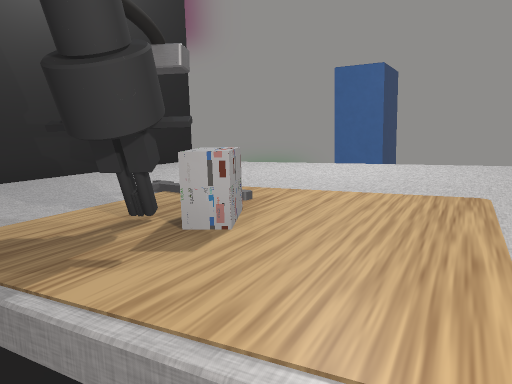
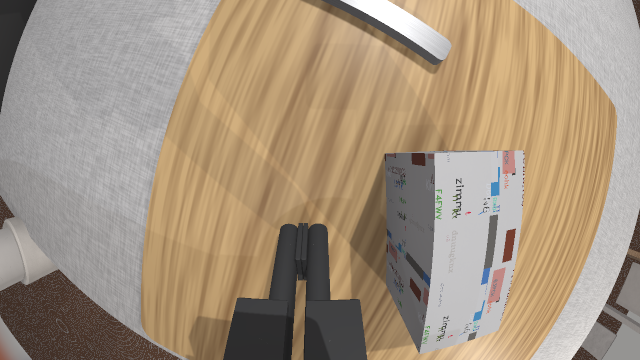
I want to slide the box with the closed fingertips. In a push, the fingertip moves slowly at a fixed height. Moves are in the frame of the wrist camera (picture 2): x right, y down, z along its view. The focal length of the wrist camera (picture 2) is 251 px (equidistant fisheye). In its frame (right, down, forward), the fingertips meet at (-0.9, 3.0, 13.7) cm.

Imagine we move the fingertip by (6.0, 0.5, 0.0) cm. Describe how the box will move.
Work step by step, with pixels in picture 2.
The push goes from (304, 234) to (408, 240).
In picture 2, it goes mostly right.
The center of mass is at (443, 236). Projected to the push's height, it's at (424, 223).
The push's line passes below the center of mass.
Pushing right, below the center of mass, turns it counterclockwise.
Answer: It slides, and turns counterclockwise by about 35° (seen from above).
